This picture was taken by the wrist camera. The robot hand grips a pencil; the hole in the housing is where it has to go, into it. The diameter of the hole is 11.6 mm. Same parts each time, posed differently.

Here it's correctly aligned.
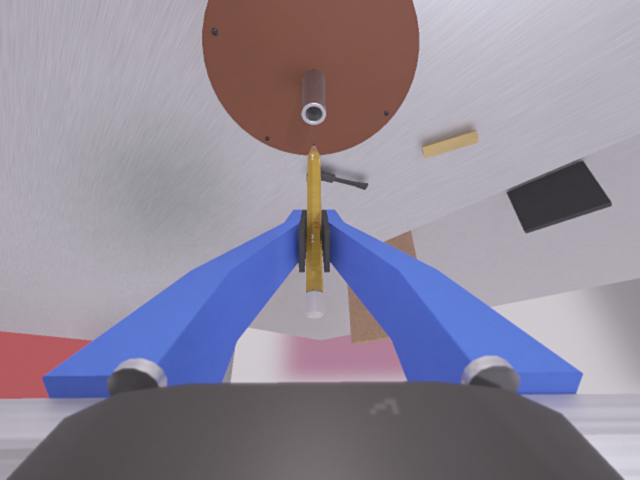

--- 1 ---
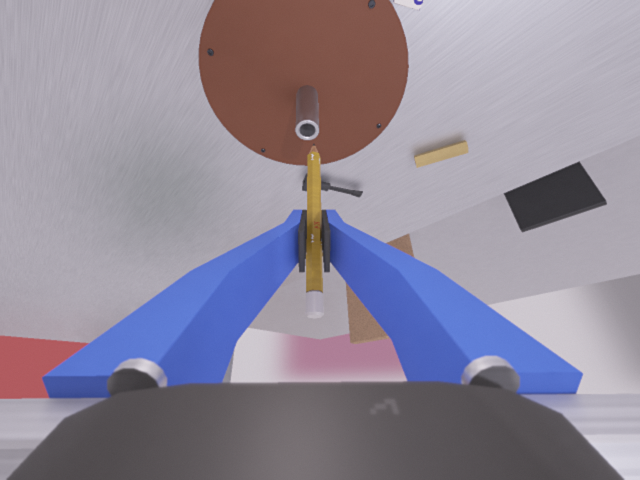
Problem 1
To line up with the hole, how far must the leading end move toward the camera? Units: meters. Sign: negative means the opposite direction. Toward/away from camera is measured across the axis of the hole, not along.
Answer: -0.0102

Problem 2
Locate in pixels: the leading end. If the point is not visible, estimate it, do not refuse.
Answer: (313, 144)

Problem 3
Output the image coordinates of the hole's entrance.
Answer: (307, 130)

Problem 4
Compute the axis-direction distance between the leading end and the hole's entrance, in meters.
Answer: 0.0252 m

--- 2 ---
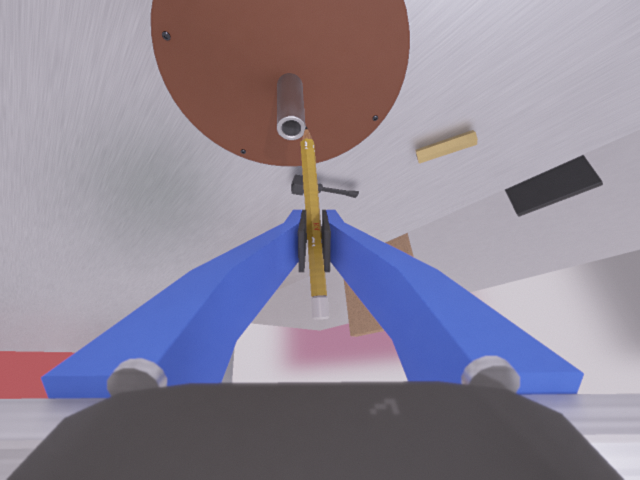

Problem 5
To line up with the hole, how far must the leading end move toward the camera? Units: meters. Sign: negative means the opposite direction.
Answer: -0.0015

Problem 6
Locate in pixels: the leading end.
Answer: (306, 126)

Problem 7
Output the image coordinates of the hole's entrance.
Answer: (291, 129)

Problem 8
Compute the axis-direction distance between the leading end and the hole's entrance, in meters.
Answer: 0.0002 m
